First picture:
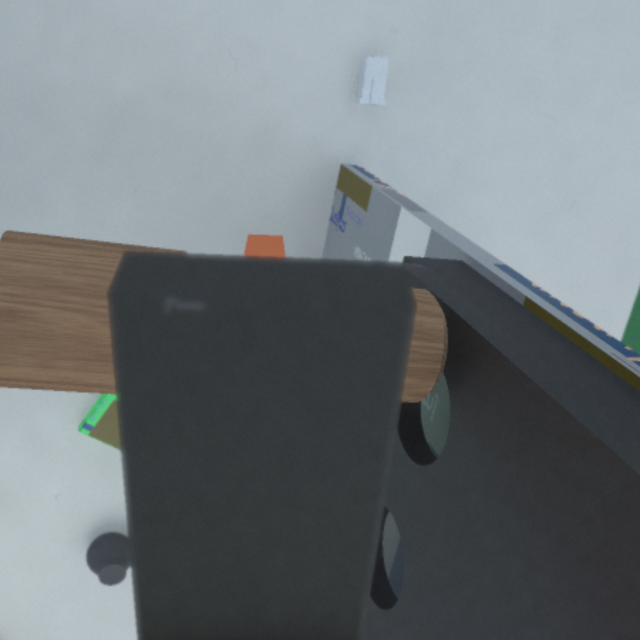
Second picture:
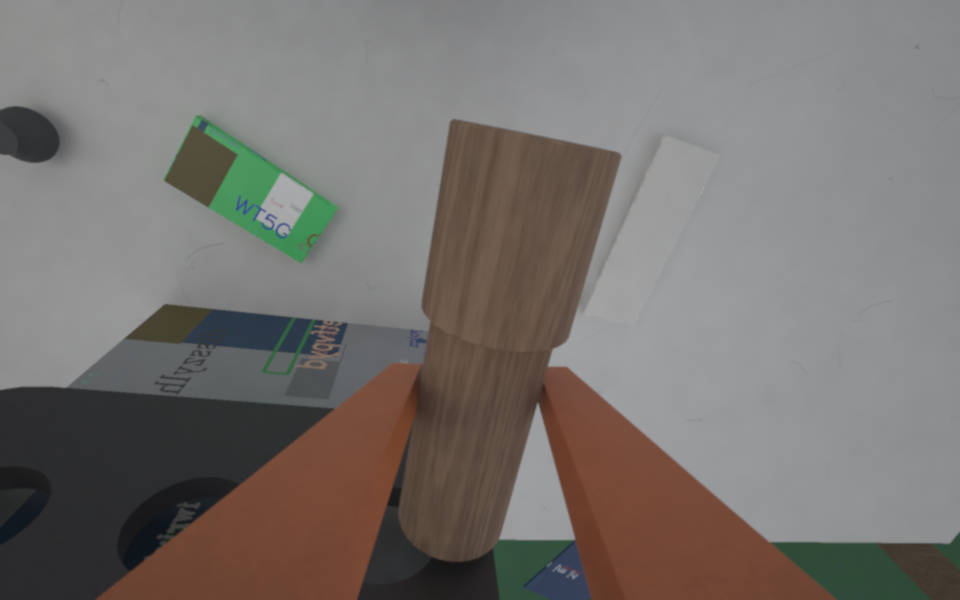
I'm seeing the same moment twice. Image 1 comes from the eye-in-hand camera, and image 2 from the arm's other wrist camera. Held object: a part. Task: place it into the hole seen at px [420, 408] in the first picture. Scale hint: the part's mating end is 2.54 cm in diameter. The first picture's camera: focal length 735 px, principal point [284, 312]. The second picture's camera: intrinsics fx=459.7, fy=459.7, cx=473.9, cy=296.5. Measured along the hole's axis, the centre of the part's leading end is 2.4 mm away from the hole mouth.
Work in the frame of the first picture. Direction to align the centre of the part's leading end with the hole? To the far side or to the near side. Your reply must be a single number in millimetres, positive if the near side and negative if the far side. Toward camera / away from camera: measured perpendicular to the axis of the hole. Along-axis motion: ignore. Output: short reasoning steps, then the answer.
The first picture: tip at [424, 346], hole at [420, 408]
The second picture: tip at [449, 520], hole at [384, 530]
Let g be the gap along the axis, d the offset away from the first picture's camera, and s the offset downward in the first picture
s ≈ -14.2 mm
In the first picture it looks -1.0 mm out along the axis: 0.88 g + 0.48 d + 0.02 s = -1.0
In the second picture it looks 15.2 mm across the axis (right is positive): -0.5 d - 0.87 s = 15.2
Solving: g = 2.3 mm, d = -5.7 mm
=> -5.7
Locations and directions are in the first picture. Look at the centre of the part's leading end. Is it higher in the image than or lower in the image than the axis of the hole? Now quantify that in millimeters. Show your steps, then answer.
Tip at [424, 346], hole at [420, 408]
Gap along the axis ≈ 2.4 mm
Pushed straight in, it lands at [434, 346]
Its miss has a component of 62.2 px toward the top of the picture
Scale that way ≈ 4.4 px/mm
Offset = 62.2 / 4.4 = 14.1 mm
=> Higher, 14.1 mm
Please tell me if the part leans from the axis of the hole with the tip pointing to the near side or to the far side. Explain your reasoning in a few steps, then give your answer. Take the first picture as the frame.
If it were straight, the part would be seen about 61° from end-on
It's seen about 63° from end-on
Its back end leans 63 - 61 = 2° to the far side, so its tip points to the near side
=> Near side
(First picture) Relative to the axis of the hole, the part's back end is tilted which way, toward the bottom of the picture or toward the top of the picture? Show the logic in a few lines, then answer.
Tip at [424, 346]
50 mm back along its center line: [204, 326]
If it were straight, that would be at [205, 338]
The difference has a component of 12.1 px toward the top of the picture
At about 4.88 px/mm, that's 12.1 / 4.88 = 2.5 mm
Its back end leans asin(2.5 / 50) = 3° that way, so its tip points toward the bottom of the picture
=> Up
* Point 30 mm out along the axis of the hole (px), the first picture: [298, 407]
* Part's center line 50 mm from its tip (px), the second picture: [490, 338]
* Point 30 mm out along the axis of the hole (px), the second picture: [397, 432]
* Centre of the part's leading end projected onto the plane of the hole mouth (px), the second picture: [448, 527]
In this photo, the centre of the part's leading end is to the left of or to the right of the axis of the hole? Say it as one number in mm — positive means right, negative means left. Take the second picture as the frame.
+15.0
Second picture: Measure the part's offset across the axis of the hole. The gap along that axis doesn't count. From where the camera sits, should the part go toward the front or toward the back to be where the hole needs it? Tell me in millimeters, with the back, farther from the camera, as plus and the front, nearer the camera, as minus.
-3.3 mm
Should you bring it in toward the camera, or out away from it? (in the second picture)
In toward the camera
